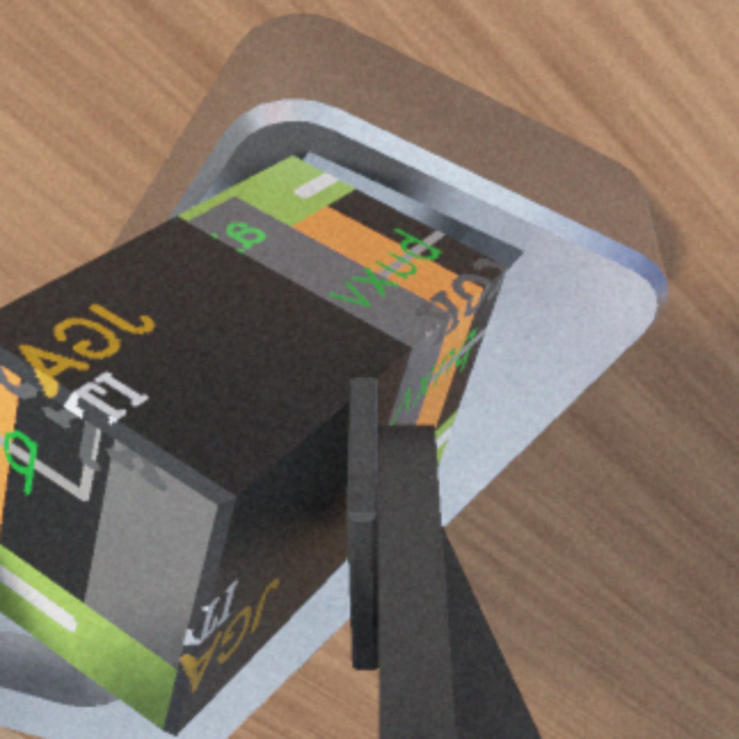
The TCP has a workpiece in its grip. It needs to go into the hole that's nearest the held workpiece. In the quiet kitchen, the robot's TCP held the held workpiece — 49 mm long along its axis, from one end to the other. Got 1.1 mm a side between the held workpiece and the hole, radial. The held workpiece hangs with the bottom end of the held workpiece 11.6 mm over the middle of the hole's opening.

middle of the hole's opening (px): (356, 282)
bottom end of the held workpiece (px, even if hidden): (370, 309)
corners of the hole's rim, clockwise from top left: (309, 151), (525, 251), (397, 393), (194, 312)
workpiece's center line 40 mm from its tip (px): (137, 485)
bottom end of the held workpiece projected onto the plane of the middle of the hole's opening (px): (371, 240)
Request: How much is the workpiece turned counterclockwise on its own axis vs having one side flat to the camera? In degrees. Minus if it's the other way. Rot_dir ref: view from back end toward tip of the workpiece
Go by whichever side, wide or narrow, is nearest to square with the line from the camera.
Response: +30
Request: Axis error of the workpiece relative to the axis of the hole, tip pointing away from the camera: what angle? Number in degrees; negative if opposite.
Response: +18
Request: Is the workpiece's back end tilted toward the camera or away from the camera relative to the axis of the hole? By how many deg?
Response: toward, 18 degrees
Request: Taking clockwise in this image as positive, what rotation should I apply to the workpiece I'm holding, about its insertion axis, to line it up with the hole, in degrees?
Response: +20°
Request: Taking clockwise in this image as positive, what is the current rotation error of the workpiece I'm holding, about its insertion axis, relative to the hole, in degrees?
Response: -20°
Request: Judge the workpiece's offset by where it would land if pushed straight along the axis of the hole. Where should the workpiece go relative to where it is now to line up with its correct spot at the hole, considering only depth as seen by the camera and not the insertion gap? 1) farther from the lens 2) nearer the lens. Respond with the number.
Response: 1
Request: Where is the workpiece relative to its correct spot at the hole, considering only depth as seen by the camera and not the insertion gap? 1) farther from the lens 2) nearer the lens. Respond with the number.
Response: 2
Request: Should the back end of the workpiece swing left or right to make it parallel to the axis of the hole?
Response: right
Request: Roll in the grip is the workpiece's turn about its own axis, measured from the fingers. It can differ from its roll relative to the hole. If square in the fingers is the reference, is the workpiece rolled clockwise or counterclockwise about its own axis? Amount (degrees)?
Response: clockwise, 16 degrees
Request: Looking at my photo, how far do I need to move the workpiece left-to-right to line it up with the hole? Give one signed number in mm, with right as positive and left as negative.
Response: -1.7 mm
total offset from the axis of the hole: 7.0 mm
